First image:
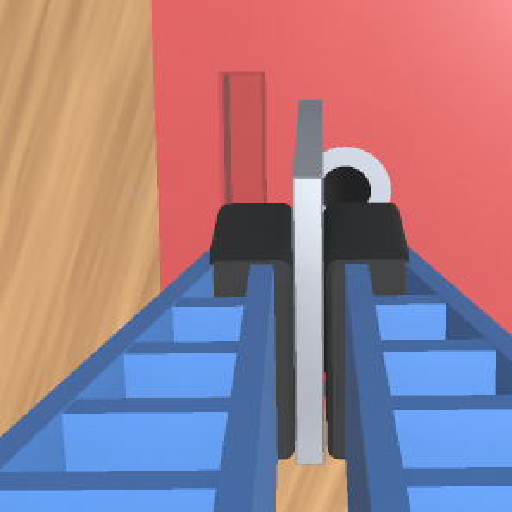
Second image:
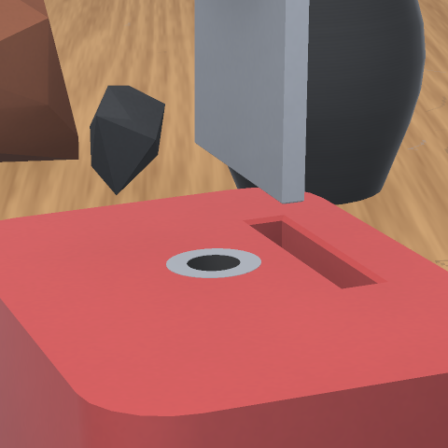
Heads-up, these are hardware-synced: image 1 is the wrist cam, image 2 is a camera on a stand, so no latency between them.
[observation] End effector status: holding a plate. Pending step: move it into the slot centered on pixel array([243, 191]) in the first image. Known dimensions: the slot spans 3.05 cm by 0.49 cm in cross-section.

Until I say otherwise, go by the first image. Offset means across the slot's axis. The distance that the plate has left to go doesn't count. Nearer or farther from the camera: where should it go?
farther
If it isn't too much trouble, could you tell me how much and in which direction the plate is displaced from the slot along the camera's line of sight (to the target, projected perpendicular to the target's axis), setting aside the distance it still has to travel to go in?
1.1 mm toward the camera
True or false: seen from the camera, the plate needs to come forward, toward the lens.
False
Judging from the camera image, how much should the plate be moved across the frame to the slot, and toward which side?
8.8 mm toward the left
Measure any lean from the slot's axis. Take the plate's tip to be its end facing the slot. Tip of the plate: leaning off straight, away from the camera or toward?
Away
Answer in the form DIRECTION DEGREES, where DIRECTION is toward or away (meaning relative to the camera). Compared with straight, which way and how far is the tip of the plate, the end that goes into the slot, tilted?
away 2
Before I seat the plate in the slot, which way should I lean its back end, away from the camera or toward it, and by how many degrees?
Away from the camera, by 2 degrees.
